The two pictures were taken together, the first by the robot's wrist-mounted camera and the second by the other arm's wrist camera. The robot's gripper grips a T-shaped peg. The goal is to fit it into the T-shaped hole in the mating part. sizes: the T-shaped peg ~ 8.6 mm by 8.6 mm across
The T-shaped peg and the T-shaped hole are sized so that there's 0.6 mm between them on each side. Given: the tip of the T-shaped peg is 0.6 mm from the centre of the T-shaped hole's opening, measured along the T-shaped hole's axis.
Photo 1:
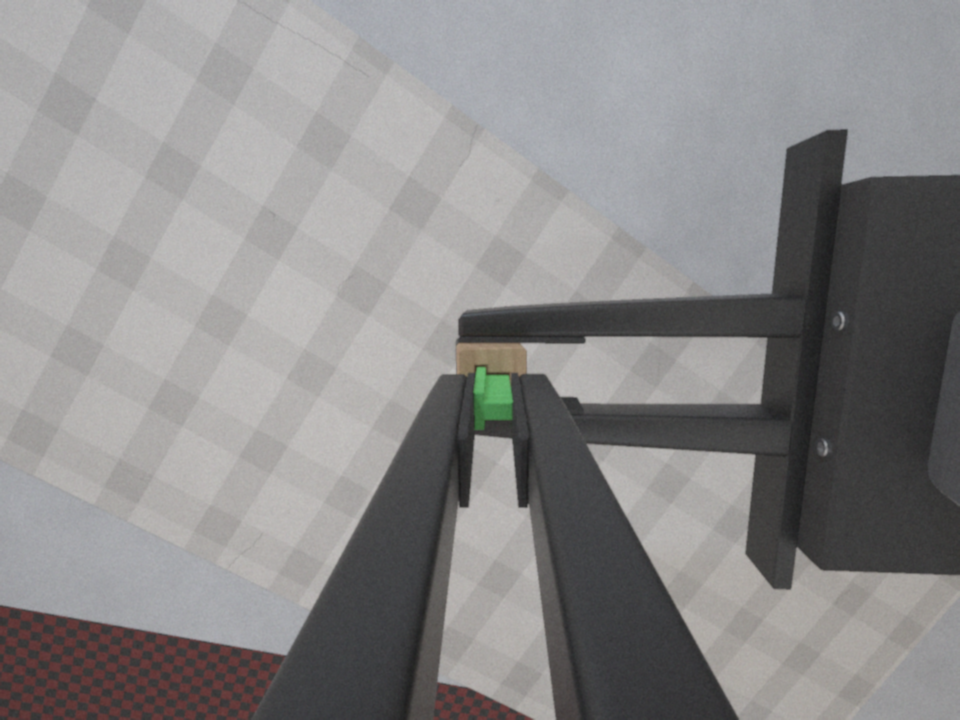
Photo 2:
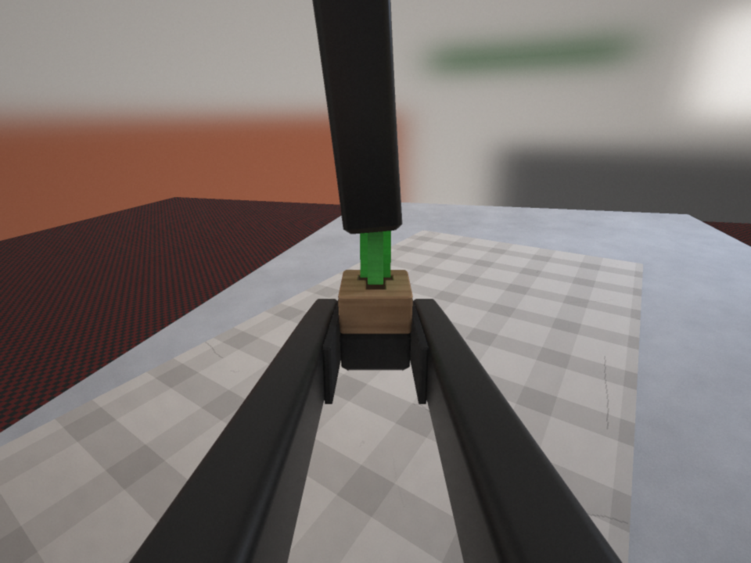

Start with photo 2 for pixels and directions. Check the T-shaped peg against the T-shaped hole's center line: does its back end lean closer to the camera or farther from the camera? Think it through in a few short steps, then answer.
Leading end at (375, 280)
10 mm back along its center line: (375, 244)
If it were straight, that would be at (375, 245)
The difference has a component of 1.2 px farther from the camera
At about 1.16 px/mm, that's 1.2 / 1.16 = 1.0 mm
Its back end leans asin(1.0 / 10) = 6° that way, so its leading end points closer to the camera
Answer: farther

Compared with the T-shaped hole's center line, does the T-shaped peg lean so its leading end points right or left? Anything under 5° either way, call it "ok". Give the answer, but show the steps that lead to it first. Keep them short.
Leading end at (375, 280)
10 mm back along its center line: (375, 244)
If it were straight, that would be at (375, 245)
The difference has a component of 0.0 px left
At about 3.74 px/mm, that's 0.0 / 3.74 = 0.0 mm
Its back end leans asin(0.0 / 10) = 0° that way
Answer: ok
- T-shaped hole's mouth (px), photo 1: (492, 382)
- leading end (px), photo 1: (493, 382)
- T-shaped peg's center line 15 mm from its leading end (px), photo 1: (493, 396)
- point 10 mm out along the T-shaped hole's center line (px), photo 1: (496, 391)
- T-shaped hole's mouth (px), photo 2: (375, 281)
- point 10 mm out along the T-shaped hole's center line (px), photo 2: (375, 247)
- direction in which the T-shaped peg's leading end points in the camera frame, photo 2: [0.00, 0.95, 0.30]
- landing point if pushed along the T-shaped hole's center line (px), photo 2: (375, 281)
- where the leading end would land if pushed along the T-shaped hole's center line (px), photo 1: (492, 382)

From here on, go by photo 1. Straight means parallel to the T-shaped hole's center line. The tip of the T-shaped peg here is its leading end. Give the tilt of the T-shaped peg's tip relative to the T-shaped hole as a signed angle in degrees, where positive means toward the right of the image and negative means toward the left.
+6°
